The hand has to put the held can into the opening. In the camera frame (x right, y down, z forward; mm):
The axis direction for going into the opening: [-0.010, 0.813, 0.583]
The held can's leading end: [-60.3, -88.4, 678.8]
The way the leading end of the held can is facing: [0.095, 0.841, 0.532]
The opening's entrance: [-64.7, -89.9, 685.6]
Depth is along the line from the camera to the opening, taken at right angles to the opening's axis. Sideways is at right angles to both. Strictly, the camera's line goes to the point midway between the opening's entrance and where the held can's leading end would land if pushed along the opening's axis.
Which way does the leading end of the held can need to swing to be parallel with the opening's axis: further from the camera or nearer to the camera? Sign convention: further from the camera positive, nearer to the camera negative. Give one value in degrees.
4

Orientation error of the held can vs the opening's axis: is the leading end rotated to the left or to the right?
Right

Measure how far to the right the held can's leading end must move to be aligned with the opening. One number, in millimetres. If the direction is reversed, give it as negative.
-3.7

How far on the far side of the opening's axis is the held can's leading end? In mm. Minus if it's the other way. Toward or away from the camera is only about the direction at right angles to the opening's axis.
-6.8
